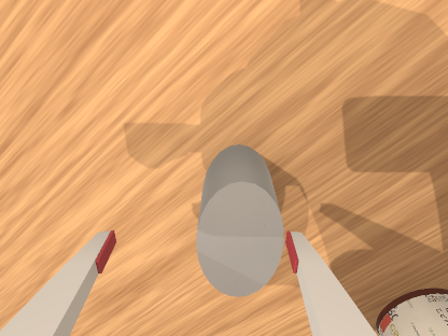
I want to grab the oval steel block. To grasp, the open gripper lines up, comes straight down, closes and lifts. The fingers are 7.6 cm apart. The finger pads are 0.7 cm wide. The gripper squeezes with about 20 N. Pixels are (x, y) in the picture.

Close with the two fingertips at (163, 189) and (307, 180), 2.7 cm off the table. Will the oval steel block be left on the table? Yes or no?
Yes
